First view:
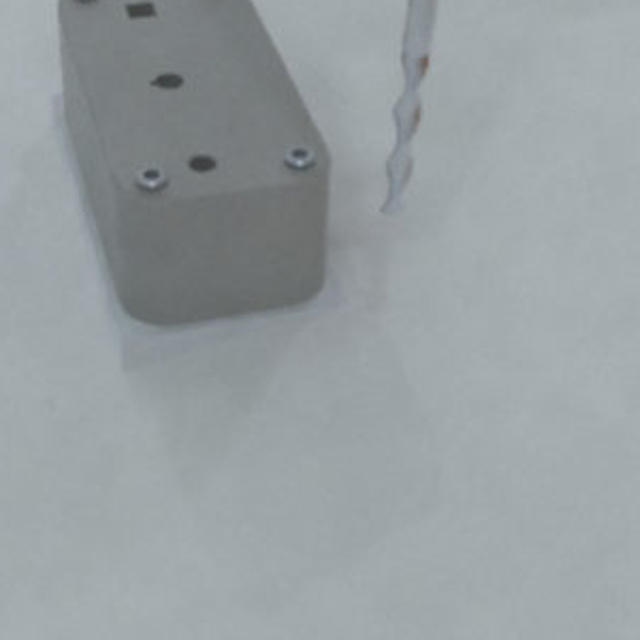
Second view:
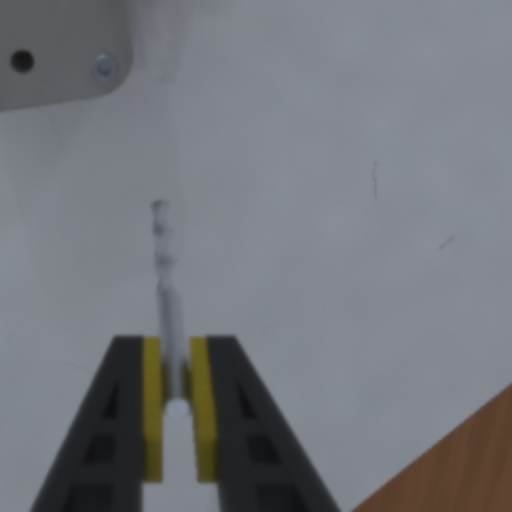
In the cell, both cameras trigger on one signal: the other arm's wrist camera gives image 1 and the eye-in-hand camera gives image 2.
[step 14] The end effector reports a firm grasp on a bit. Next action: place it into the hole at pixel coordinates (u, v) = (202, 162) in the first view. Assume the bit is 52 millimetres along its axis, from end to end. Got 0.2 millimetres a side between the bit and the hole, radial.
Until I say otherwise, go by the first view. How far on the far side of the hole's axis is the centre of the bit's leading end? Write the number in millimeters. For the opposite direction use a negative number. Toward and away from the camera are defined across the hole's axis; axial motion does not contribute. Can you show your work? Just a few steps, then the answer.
The first view: leading end at (392, 210), hole at (202, 162)
The second view: leading end at (161, 204), hole at (22, 62)
Let g be the gap along the axis, d the offset away from the first view's camera, and s the offset to the right in the first view
s ≈ 28.0 mm
In the first view it looks -6.9 mm out along the axis: 0.81 g + 0.58 d - 0.04 s = -6.9
In the second view it looks 9.4 mm out along the axis: 0.25 g - 0.89 d - 0.38 s = 9.4
Solving: g = 7.5 mm, d = -20.4 mm
Answer: -20.4
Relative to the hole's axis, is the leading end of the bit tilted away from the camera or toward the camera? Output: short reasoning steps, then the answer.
Leading end at (392, 210)
30 mm back along its center line: (417, 42)
If it were straight, that would be at (406, 24)
The difference has a component of 15.5 px toward the camera
At about 4.04 px/mm, that's 15.5 / 4.04 = 3.8 mm
Its back end leans asin(3.8 / 30) = 7° that way, so its leading end points away from the camera
Answer: away
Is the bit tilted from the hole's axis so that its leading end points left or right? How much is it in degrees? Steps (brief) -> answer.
Leading end at (392, 210)
30 mm back along its center line: (417, 42)
If it were straight, that would be at (406, 24)
The difference has a component of 9.7 px right
At about 7.79 px/mm, that's 9.7 / 7.79 = 1.2 mm
Its back end leans asin(1.2 / 30) = 2° that way, so its leading end points left
Answer: left, 2°
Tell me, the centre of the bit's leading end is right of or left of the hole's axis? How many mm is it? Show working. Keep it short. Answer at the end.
Leading end at (392, 210), hole at (202, 162)
Gap along the axis ≈ 7.5 mm
Pushed straight in, it lands at (389, 252)
Its miss has a component of 189.7 px right
Scale that way ≈ 6.79 px/mm
Offset = 189.7 / 6.79 = 27.9 mm
Answer: right, 27.9 mm
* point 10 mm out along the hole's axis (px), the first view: (201, 107)
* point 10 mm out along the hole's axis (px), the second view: (14, 74)
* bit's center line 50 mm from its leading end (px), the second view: (176, 396)
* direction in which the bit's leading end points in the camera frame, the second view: [-0.02, -0.32, 0.95]
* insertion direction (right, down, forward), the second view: [0.00, -0.20, 0.98]
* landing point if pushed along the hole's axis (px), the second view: (160, 189)
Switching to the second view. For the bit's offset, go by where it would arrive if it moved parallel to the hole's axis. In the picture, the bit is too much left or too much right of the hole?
Too much right
